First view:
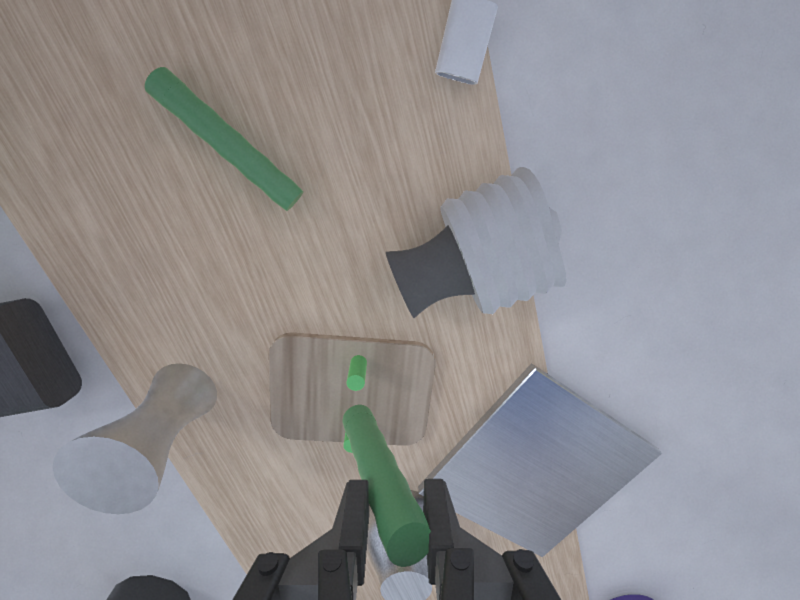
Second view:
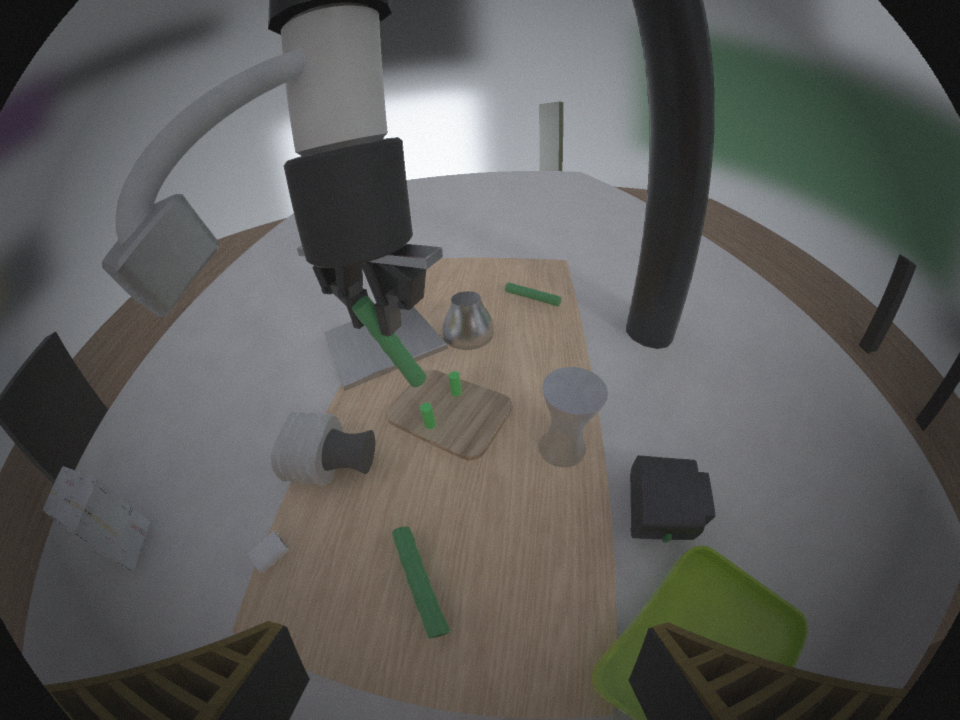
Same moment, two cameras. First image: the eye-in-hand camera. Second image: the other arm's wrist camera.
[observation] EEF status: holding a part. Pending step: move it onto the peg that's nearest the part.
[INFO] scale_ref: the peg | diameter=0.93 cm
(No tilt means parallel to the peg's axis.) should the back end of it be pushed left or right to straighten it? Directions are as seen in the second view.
right
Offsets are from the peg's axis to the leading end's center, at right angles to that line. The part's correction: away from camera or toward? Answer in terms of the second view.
Toward the camera.
